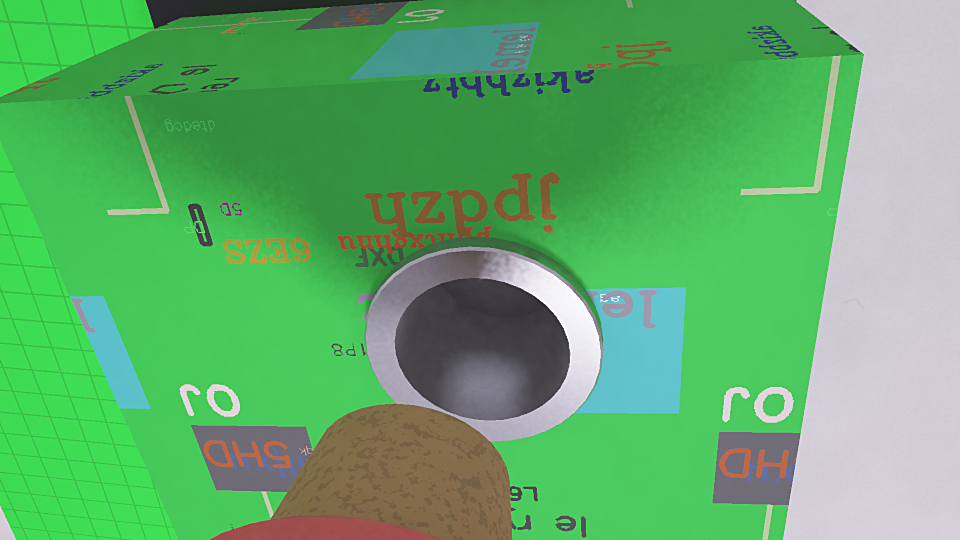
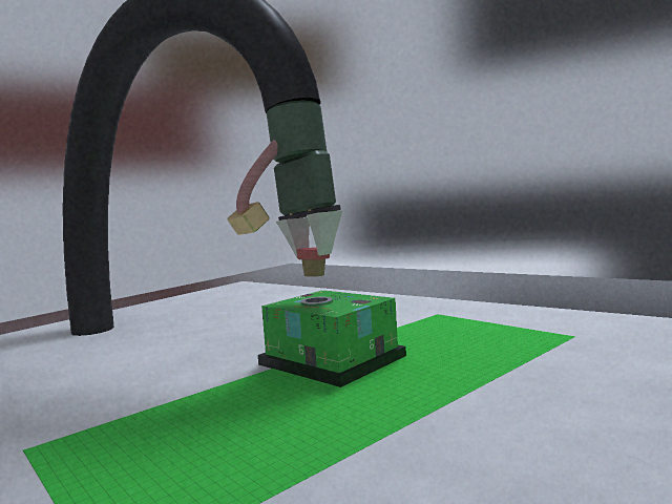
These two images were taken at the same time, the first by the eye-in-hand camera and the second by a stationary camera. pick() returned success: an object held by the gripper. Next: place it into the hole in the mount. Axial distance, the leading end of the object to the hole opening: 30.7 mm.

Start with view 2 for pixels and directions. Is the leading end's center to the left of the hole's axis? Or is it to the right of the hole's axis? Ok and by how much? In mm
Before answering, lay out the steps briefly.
Leading end at (314, 275), hole at (316, 299)
Gap along the axis ≈ 30.7 mm
Pushed straight in, it lands at (316, 301)
Its miss has a component of 0.7 px to the left
Scale that way ≈ 0.84 px/mm
Offset = 0.7 / 0.84 = 0.8 mm
Final answer: Left, 0.8 mm
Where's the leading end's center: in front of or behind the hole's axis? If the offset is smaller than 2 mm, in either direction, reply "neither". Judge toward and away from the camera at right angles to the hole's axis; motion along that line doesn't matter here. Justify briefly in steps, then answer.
View 2: leading end at (314, 275), hole at (316, 299)
View 1: leading end at (412, 476), hole at (481, 353)
Let g be the gap along the axis, d the offset away from view 2's camera, and s the offset to the right in view 2
s ≈ -0.8 mm
In view 2 it looks 28.8 mm out along the axis: 0.98 g + 0.2 d = 28.8
In view 1 it looks -5.1 mm across the axis (right is positive): 0.87 d - 0.5 s = -5.1
Solving: g = 30.7 mm, d = -6.3 mm
Final answer: In front
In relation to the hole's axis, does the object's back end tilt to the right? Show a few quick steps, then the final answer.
Leading end at (314, 275)
30 mm back along its center line: (313, 249)
If it were straight, that would be at (312, 250)
The difference has a component of 0.9 px to the right
At about 0.86 px/mm, that's 0.9 / 0.86 = 1.0 mm
Its back end leans asin(1.0 / 30) = 2° that way, so its leading end points to the left
Final answer: Yes
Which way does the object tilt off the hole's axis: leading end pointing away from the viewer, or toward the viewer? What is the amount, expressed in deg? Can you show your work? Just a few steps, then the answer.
If it were straight, the object would be seen about 81° from end-on
It's seen about 83° from end-on
Its back end leans 83 - 81 = 2° away from the viewer, so its leading end points toward the viewer
Final answer: Toward, 2 degrees
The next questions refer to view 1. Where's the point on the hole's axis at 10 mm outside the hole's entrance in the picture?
(472, 395)
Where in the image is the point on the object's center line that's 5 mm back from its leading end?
(402, 510)
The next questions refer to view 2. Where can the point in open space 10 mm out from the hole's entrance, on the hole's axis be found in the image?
(316, 291)
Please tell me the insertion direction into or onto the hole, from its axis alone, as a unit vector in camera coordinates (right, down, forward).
[0.06, 0.99, 0.11]
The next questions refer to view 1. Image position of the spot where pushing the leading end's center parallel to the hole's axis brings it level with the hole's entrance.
(453, 327)
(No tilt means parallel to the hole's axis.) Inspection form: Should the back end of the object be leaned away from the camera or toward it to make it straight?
The back end should be leaned 3° toward the camera.
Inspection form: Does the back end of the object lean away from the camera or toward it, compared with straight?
The back end leans 3° away from the camera.
